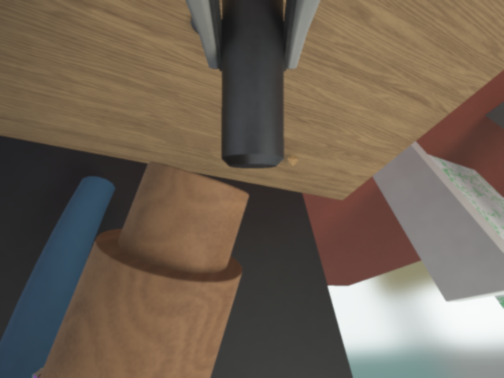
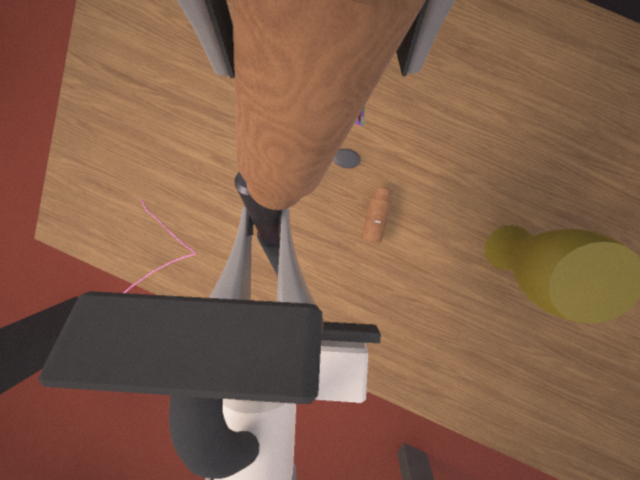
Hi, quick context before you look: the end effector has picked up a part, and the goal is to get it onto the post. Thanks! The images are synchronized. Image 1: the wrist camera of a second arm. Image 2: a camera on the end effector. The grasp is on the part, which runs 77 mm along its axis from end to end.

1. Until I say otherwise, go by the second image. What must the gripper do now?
Tilt the part's tail end 13° left and 13° farther from the camera, pivoting on its leading end. Shift the part 9 mm left and 10 mm farther from the camera. Then push it straight on.
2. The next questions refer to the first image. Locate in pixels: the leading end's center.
(201, 179)
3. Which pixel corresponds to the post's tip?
(252, 166)
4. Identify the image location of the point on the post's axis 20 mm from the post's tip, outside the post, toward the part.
(252, 240)
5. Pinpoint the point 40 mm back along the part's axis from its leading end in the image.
(140, 356)
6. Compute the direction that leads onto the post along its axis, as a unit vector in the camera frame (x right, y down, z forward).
[0.00, -1.00, 0.03]
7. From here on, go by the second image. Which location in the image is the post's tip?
(251, 176)
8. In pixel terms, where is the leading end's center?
(276, 183)
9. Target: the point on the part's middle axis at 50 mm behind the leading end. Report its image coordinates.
(302, 84)
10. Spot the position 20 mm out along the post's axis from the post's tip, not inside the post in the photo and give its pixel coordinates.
(238, 143)
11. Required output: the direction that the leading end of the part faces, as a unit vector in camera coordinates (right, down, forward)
[-0.28, 0.32, 0.90]
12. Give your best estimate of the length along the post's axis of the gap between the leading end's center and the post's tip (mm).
4 mm
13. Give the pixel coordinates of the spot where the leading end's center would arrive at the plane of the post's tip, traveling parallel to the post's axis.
(277, 189)
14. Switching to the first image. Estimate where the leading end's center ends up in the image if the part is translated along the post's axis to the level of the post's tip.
(201, 163)
